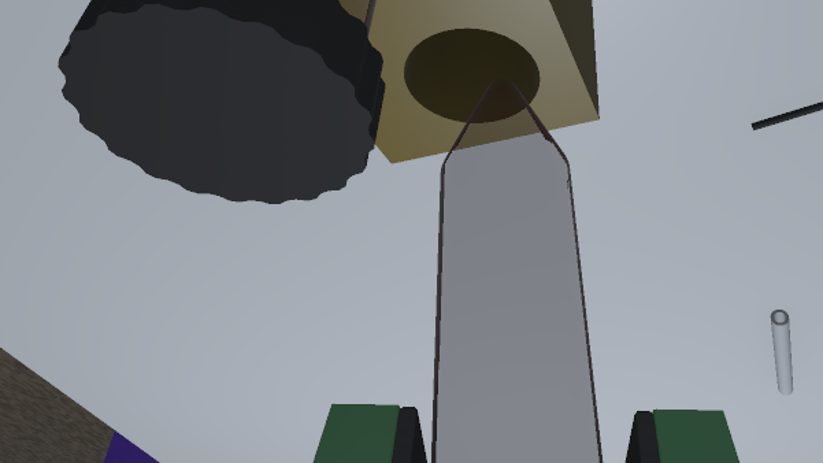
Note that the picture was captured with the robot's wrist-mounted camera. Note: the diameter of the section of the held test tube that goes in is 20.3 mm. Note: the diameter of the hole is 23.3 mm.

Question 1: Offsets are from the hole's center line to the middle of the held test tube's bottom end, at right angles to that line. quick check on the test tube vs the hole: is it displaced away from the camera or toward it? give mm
away from the camera, 2 mm
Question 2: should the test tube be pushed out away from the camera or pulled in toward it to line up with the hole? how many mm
pulled in toward the camera, 2 mm
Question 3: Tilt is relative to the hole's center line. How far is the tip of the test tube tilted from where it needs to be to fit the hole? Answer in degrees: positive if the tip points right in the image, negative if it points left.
-3.6°
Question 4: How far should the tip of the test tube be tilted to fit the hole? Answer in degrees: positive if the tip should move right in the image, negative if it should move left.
+3.6°
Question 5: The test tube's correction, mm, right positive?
-5 mm
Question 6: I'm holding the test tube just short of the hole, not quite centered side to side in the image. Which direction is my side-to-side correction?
Leftward.
